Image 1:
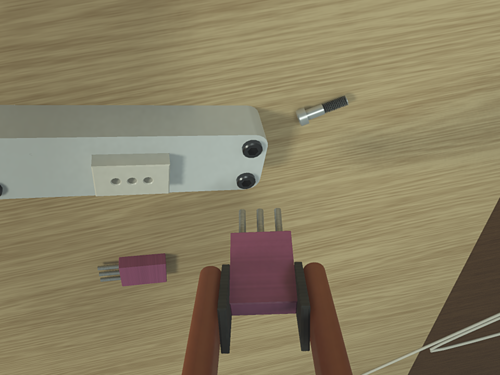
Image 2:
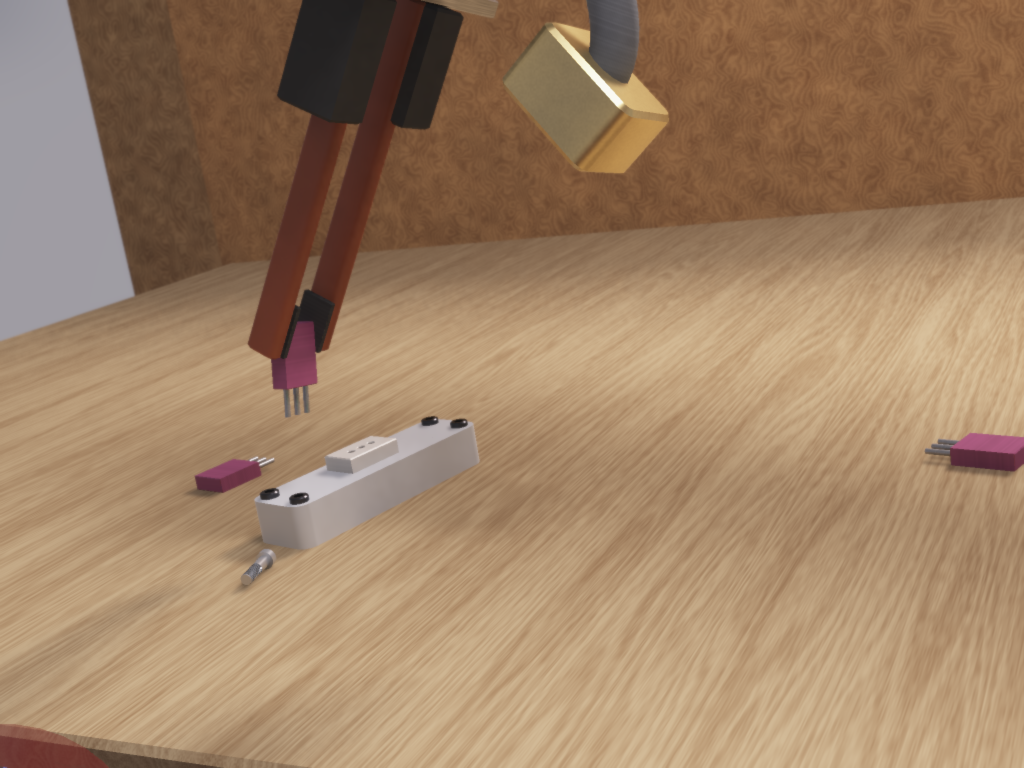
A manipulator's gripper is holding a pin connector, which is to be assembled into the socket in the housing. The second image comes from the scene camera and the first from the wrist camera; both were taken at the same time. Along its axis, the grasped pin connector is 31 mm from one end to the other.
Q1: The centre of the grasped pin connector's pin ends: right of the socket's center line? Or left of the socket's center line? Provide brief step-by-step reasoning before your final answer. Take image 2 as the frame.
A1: Leading end at [297, 414], socket at [360, 447]
Gap along the axis ≈ 24.7 mm
Pushed straight in, it lands at [311, 483]
Its miss has a component of 55.2 px left
Scale that way ≈ 2.83 px/mm
Offset = 55.2 / 2.83 = 19.5 mm
Answer: left
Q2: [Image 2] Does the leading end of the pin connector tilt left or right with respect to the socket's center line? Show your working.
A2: Leading end at [297, 414]
20 mm back along its center line: [293, 356]
If it were straight, that would be at [286, 358]
The difference has a component of 7.5 px right
At about 3.01 px/mm, that's 7.5 / 3.01 = 2.5 mm
Its tail end leans asin(2.5 / 20) = 7° that way, so its leading end points left
Answer: left
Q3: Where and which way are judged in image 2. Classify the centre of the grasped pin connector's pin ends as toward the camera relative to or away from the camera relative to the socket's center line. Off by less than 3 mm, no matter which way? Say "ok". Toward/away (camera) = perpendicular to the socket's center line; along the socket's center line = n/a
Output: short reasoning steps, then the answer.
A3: Image 2: leading end at [297, 414], socket at [360, 447]
Image 1: leading end at [259, 210], socket at [132, 181]
Let g be the gap along the axis, d the offset away from image 2's camera, and s the offset to the right in image 2
s ≈ -19.5 mm
In image 2 it looks 14.8 mm out along the axis: 0.96 g + 0.27 d + 0.01 s = 14.8
In image 1 it looks 35.5 mm across the axis (right is positive): -0.62 d - 0.78 s = 35.5
Solving: g = 24.8 mm, d = -32.7 mm
Answer: toward
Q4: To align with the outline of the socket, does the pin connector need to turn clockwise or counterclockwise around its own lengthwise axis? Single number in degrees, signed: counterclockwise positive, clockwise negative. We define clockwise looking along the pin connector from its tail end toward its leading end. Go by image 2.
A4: -11
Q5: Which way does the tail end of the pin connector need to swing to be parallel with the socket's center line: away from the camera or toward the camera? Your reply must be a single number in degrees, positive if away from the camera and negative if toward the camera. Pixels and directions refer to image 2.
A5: -6
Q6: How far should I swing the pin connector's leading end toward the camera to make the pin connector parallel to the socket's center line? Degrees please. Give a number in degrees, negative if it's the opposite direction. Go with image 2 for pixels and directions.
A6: -6
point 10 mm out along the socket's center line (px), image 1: [132, 204]
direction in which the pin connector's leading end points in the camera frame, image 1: [-0.01, -0.74, 0.67]
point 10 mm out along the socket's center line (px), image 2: [355, 421]
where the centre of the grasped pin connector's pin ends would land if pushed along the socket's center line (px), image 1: [245, 151]
